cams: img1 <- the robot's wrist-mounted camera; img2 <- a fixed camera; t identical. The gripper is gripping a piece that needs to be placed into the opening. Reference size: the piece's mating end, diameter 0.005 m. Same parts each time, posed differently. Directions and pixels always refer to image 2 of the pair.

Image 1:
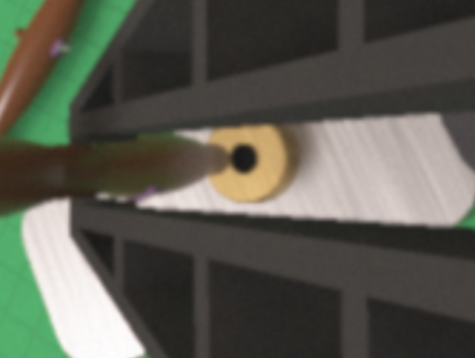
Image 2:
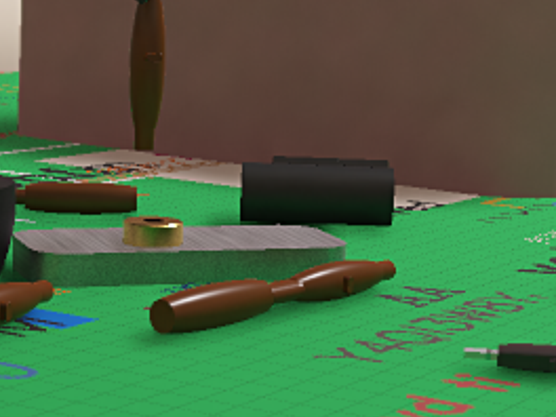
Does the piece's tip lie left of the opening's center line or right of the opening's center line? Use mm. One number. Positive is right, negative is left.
-3

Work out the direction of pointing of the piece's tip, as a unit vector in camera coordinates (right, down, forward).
[-0.05, 1.00, 0.05]

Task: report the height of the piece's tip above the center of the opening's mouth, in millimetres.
18 mm

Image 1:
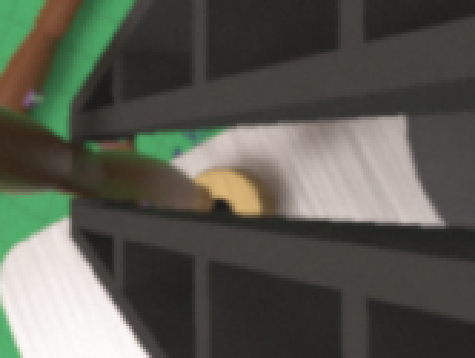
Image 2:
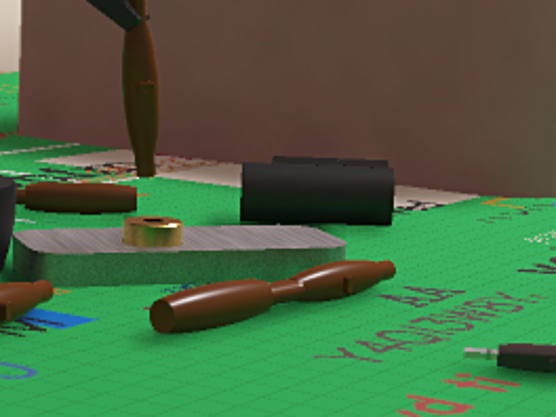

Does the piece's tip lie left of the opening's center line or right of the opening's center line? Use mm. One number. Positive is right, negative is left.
-2

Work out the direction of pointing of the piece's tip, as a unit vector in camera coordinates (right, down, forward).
[0.03, 0.98, 0.20]

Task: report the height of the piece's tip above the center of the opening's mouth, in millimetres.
12 mm

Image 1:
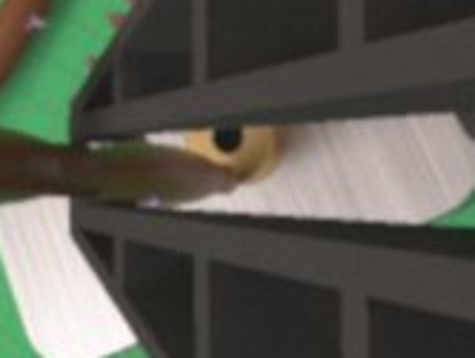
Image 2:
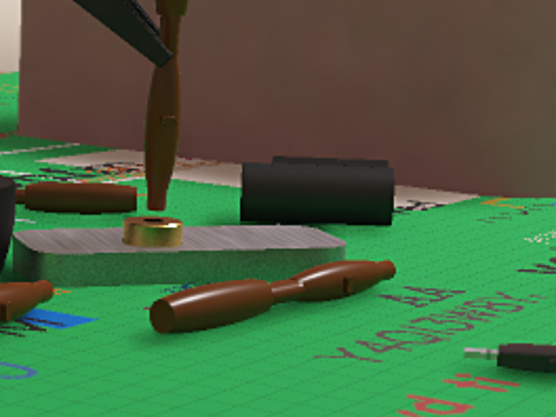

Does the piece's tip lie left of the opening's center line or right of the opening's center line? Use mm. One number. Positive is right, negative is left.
1

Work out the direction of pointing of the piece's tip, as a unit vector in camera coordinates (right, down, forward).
[-0.09, 0.99, 0.09]

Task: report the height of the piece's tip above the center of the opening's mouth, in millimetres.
2 mm

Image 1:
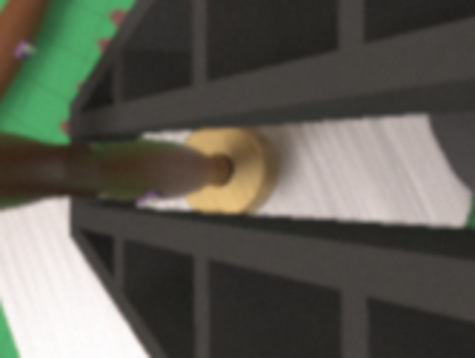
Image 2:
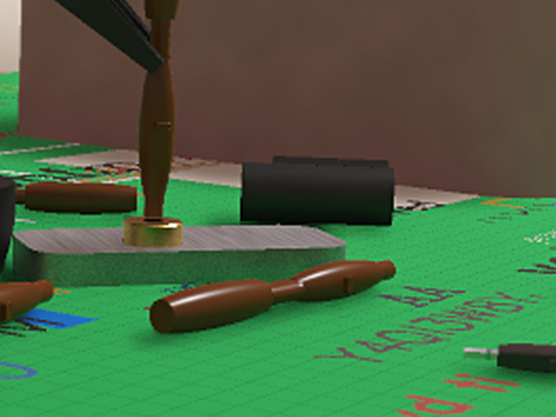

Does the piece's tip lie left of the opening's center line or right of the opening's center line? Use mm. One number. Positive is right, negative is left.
0

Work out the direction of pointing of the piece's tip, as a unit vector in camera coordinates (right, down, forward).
[-0.05, 0.99, 0.09]

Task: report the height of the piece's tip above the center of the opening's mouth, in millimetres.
1 mm

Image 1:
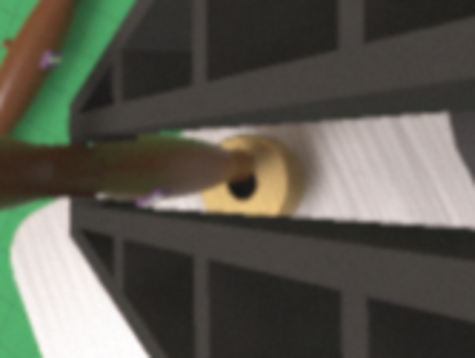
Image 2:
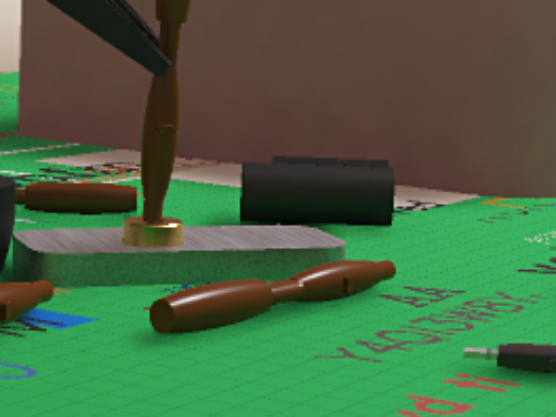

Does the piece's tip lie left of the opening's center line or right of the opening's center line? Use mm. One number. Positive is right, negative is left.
0

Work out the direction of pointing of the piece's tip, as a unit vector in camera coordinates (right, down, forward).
[-0.11, 0.99, 0.08]

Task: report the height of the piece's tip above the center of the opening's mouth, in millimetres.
1 mm
